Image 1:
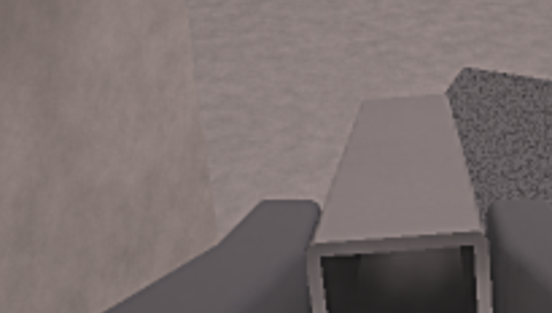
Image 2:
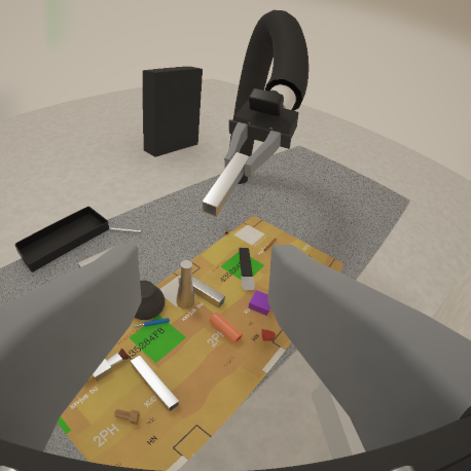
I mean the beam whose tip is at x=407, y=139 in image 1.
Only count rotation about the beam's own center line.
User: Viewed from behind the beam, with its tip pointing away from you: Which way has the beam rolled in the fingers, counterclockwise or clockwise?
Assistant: counterclockwise
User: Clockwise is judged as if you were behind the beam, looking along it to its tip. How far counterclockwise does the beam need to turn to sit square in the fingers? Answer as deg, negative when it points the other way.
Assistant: -5
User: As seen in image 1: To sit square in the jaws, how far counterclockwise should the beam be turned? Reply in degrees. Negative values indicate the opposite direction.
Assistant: -5
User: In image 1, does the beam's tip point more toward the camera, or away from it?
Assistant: away
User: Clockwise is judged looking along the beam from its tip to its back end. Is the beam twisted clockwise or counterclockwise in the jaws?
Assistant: clockwise
